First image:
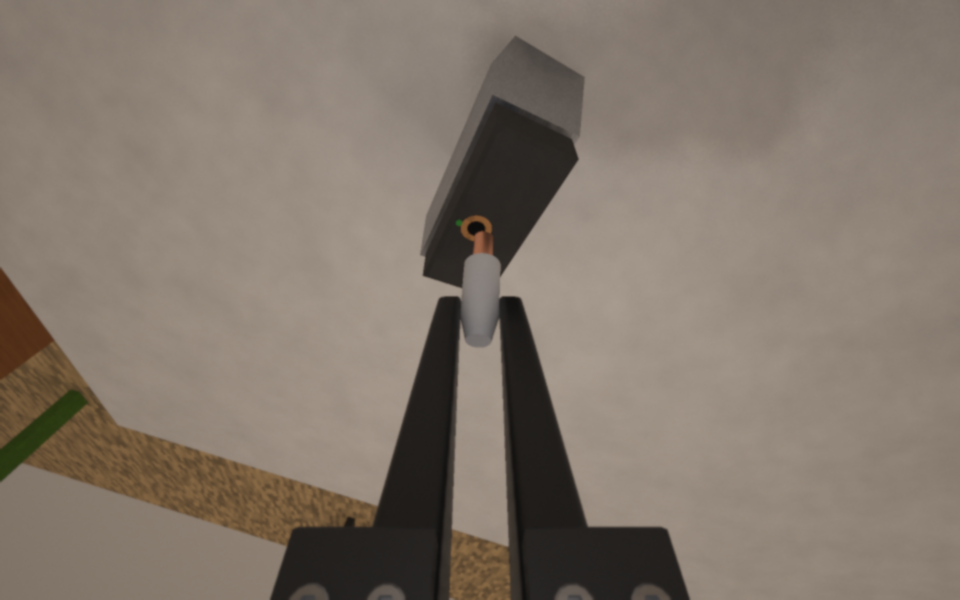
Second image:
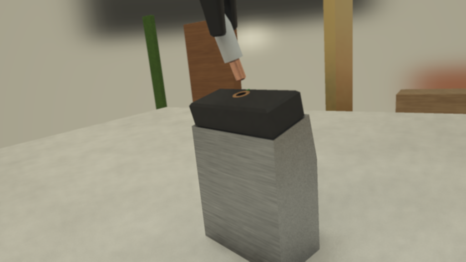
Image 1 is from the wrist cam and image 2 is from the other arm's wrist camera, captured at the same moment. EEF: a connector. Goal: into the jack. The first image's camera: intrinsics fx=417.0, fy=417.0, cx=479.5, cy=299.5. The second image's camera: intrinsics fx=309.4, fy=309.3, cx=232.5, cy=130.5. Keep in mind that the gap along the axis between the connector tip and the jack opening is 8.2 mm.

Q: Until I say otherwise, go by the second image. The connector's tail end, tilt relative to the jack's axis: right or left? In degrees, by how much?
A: left, 6°
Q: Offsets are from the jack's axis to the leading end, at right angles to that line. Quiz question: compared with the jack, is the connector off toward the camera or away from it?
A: Toward it
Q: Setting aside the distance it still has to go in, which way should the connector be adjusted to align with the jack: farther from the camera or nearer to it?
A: Farther
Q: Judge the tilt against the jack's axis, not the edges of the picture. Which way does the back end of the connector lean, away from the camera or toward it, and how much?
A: Away from the camera, 6 degrees.
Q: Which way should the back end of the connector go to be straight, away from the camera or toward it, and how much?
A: Toward the camera, 6 degrees.
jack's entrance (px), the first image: (476, 228)
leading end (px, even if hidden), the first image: (484, 236)
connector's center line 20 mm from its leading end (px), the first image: (480, 291)
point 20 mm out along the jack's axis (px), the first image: (475, 272)
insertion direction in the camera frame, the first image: [0.00, -0.72, 0.69]
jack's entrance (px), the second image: (241, 94)
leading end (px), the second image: (241, 79)
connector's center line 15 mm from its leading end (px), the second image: (230, 51)
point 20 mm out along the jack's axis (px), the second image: (231, 57)
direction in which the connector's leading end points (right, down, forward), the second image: [0.36, 0.89, 0.27]
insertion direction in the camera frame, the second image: [0.26, 0.89, 0.37]
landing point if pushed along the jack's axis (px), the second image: (245, 94)
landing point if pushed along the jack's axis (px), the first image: (483, 219)
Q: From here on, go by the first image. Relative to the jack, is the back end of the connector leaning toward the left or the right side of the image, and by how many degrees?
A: Toward the left side, 3 degrees
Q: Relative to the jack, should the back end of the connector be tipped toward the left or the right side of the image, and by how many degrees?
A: Toward the right side, 3 degrees
